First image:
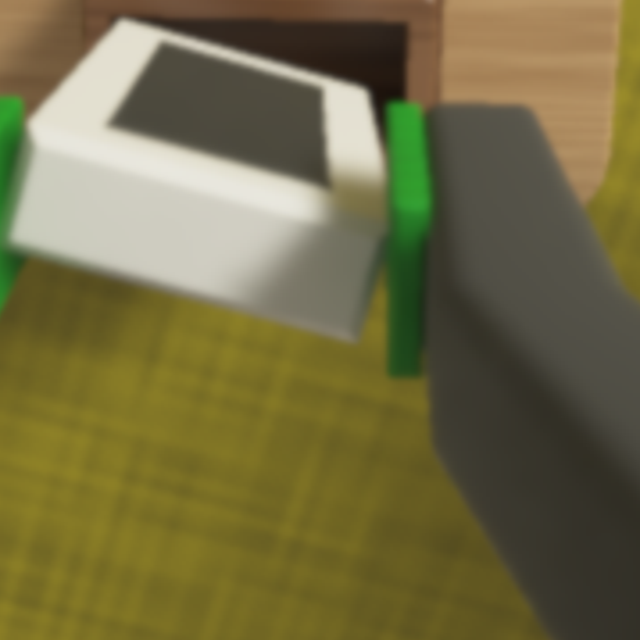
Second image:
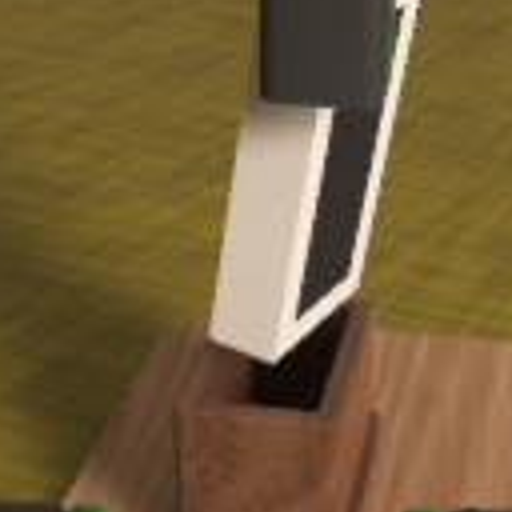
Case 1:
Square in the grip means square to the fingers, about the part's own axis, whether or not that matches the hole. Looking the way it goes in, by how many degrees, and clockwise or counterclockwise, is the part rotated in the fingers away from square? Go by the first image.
It's rotated 16° clockwise away from square.
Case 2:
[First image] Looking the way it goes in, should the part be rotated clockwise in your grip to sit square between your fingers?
No
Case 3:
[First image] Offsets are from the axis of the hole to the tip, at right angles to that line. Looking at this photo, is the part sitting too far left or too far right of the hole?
It's sitting too far left.
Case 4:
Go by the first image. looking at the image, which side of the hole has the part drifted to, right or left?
left
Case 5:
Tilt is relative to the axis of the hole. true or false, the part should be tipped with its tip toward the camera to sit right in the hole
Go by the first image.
true
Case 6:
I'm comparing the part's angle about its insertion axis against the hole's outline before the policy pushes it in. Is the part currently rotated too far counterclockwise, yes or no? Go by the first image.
No.
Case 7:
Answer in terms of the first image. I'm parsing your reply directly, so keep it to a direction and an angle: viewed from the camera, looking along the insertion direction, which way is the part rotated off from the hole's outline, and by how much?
clockwise 16°
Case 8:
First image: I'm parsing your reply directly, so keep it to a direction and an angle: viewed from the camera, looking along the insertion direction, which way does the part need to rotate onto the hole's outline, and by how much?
counterclockwise 16°
